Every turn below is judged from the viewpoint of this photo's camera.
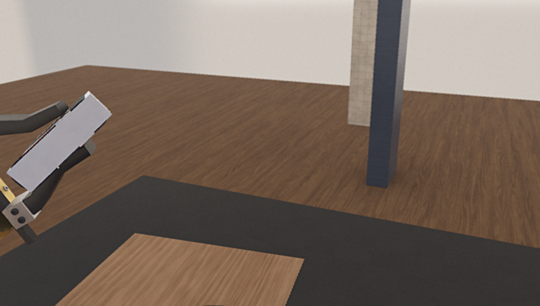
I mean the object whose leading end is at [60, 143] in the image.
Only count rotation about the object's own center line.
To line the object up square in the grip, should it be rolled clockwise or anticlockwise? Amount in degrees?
13° clockwise

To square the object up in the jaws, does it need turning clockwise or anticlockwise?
clockwise
